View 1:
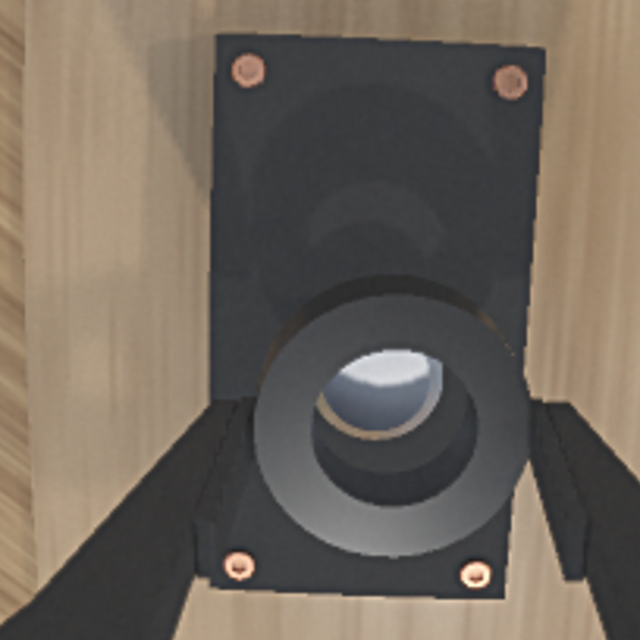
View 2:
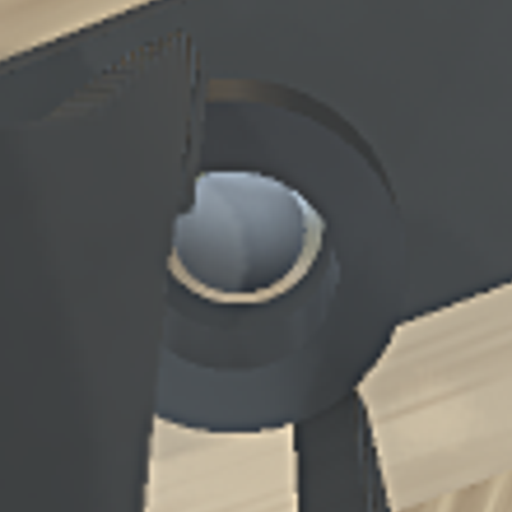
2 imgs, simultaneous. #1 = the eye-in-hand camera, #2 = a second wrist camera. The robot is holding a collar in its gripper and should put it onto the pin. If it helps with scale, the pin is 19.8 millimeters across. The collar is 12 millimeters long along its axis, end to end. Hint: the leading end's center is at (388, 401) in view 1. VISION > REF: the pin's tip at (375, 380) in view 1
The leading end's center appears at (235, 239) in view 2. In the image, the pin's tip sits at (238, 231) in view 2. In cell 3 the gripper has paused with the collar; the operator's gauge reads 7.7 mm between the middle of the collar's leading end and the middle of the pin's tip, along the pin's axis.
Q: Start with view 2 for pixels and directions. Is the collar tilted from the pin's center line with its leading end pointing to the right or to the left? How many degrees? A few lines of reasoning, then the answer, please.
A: Leading end at (235, 239)
10 mm back along its center line: (232, 267)
If it were straight, that would be at (233, 271)
The difference has a component of 1.8 px to the left
At about 9.57 px/mm, that's 1.8 / 9.57 = 0.2 mm
Its back end leans asin(0.2 / 10) = 1° that way, so its leading end points to the right
Final answer: 1 deg right
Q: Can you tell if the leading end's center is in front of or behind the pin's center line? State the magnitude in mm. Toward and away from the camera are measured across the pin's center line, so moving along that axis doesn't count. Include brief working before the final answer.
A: View 2: leading end at (235, 239), pin at (238, 231)
View 1: leading end at (388, 401), pin at (375, 380)
Let g be the gap along the axis, d the offset away from view 2's camera, and s the offset to the right in view 2
s ≈ -0.3 mm
In view 2 it looks 0.9 mm out along the axis: 0.33 g + 0.94 d = 0.9
In view 1 it looks 2.9 mm out along the axis: 0.3 g - 0.45 d + 0.84 s = 2.9
Solving: g = 7.8 mm, d = -1.8 mm
Final answer: 1.8 mm in front
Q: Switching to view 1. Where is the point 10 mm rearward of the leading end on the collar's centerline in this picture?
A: (393, 425)
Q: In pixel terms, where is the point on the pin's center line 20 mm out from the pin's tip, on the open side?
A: (376, 426)
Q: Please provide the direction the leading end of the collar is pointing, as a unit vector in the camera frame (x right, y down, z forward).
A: [-0.07, -0.21, 0.98]
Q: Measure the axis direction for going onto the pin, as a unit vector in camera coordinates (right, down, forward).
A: [-0.02, -0.21, 0.98]
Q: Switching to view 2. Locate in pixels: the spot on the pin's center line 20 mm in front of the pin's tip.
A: (235, 295)
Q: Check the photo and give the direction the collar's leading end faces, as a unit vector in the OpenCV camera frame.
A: [0.02, -0.17, 0.99]
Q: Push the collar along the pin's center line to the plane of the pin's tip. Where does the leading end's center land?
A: (236, 216)
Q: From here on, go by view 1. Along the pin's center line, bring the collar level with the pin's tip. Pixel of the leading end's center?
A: (387, 384)
